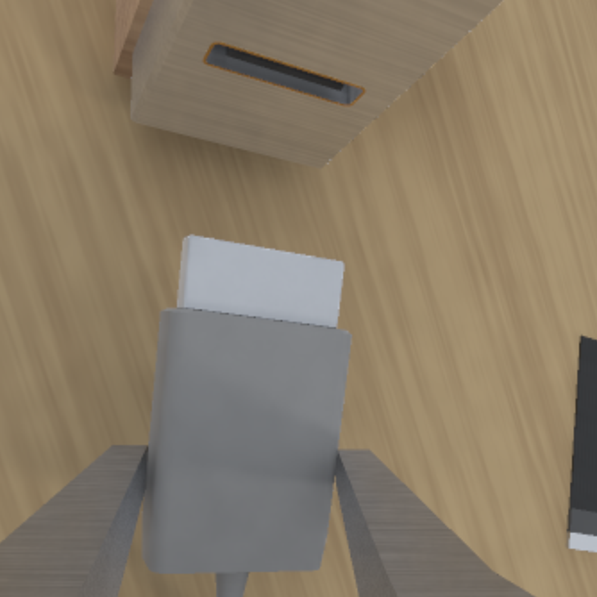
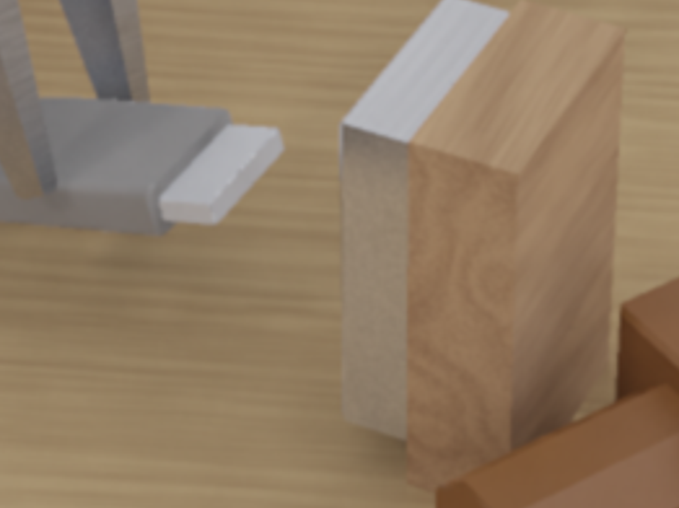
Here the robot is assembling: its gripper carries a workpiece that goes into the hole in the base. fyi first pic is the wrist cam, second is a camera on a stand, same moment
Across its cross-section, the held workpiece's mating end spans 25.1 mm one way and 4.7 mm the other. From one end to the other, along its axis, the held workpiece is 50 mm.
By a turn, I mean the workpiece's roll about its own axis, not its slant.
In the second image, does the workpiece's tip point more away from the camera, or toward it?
Toward

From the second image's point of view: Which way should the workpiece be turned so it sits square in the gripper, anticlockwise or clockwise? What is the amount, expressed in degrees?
18° clockwise
